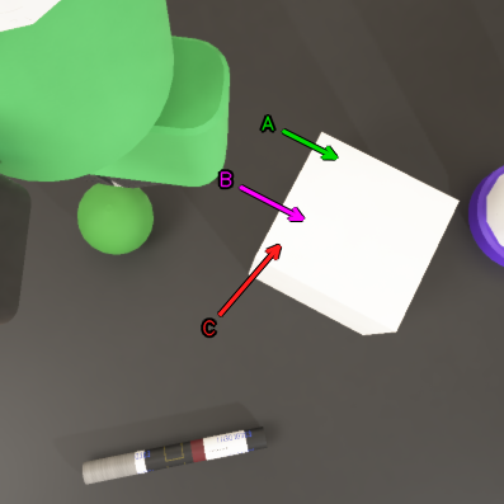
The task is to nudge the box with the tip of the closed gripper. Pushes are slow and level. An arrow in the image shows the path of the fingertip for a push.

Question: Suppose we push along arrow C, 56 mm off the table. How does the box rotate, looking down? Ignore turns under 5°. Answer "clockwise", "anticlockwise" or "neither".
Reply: clockwise
